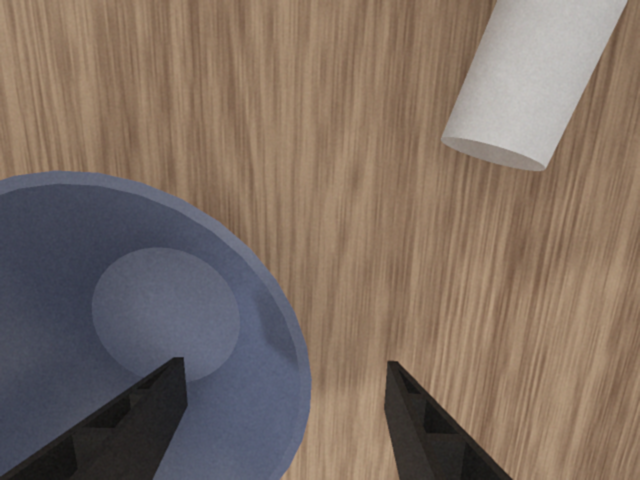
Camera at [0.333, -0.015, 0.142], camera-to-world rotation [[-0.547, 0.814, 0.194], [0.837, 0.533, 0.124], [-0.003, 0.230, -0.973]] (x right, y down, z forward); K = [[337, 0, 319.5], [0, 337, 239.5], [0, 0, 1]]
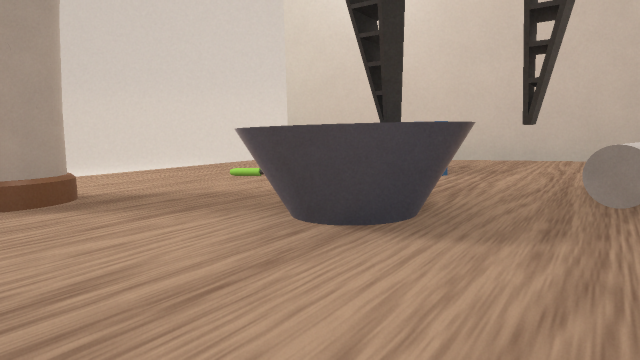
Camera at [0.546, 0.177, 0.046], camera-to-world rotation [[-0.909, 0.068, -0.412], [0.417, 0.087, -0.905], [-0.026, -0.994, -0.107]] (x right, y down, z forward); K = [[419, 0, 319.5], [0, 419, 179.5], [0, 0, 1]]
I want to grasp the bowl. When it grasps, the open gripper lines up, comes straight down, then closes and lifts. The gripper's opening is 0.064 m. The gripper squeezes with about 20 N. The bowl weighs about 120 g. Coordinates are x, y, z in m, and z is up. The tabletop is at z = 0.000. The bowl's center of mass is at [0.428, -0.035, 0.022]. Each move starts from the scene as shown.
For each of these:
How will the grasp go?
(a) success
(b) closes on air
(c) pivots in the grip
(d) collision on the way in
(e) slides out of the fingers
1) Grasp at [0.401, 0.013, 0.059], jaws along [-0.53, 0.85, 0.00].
b
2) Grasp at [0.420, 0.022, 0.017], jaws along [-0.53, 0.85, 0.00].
c
